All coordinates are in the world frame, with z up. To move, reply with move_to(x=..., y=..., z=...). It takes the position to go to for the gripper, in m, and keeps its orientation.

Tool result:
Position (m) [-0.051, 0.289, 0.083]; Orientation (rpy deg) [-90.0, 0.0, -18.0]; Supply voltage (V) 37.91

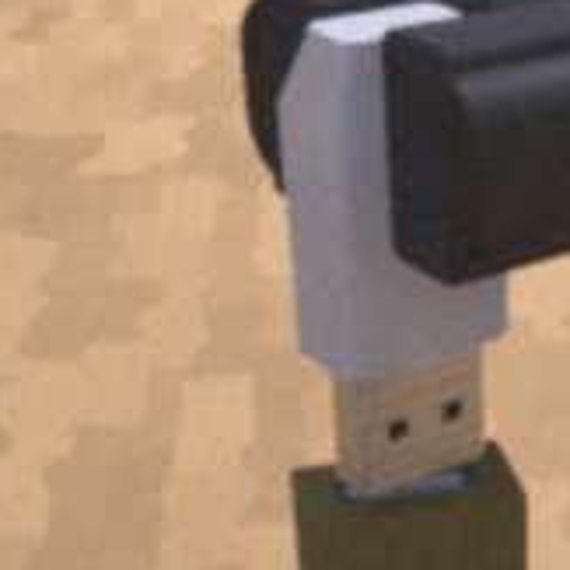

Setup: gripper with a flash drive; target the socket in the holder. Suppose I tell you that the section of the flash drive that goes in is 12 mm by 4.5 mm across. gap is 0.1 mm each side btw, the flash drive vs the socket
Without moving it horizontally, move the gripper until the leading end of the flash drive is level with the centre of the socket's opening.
move_to(x=-0.051, y=0.289, z=0.081)
